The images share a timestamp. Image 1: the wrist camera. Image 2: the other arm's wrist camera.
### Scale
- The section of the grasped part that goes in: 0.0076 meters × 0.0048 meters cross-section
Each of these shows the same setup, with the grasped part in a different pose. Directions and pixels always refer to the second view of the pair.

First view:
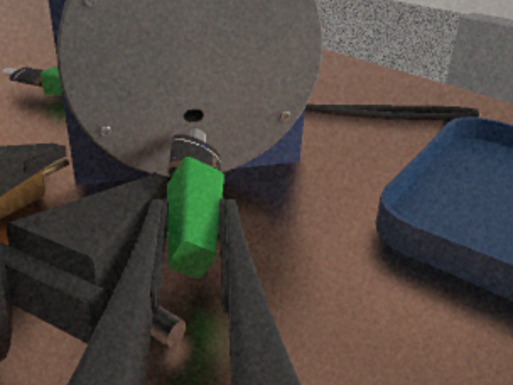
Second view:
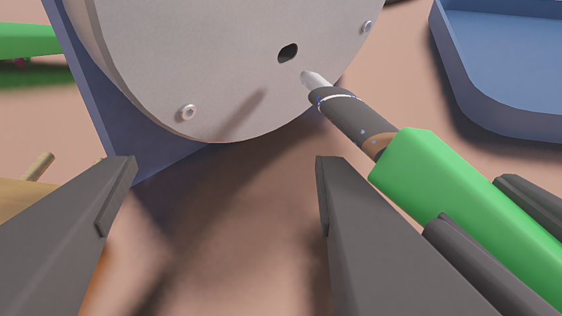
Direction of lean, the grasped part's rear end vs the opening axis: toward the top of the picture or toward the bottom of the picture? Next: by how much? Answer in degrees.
Down, 7°
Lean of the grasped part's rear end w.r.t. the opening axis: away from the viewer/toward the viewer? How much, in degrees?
Toward, 9°
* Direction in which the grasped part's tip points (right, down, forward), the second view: [-0.52, -0.56, 0.64]

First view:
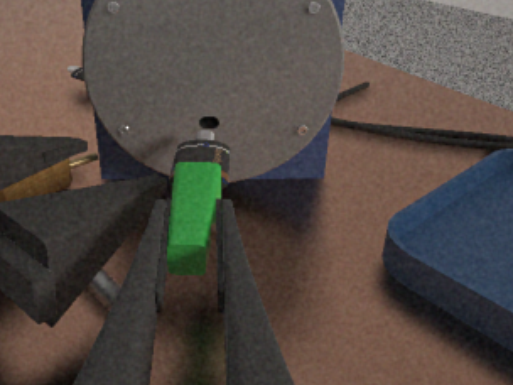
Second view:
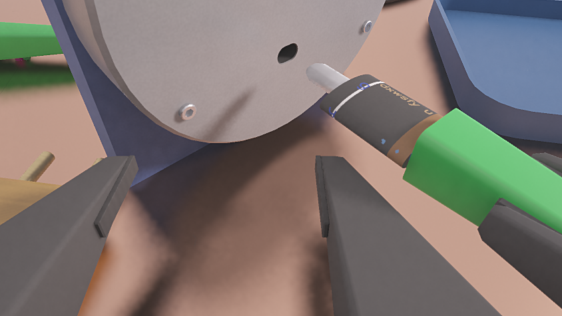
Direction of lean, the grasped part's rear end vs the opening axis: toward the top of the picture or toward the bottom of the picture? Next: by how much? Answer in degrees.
Down, 2°
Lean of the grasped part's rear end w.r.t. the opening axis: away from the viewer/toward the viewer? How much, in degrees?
Toward, 3°
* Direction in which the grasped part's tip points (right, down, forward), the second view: [-0.63, -0.52, 0.57]
